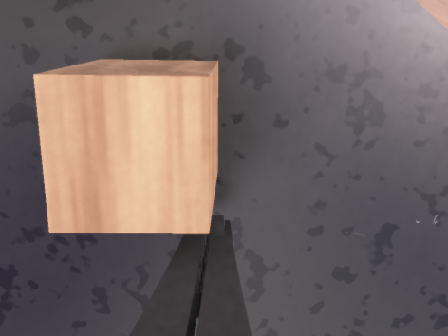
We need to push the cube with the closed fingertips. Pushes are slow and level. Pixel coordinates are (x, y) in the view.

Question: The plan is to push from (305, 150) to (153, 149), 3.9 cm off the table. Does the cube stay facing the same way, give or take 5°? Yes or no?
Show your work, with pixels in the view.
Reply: In the view, it goes mostly left.
The center of mass is at (146, 133). Projected to the push's height, it's at (133, 149).
The push's line passes through the center of mass.
Pushing left, through the center of mass, slides it with almost no turn.
Answer: Yes
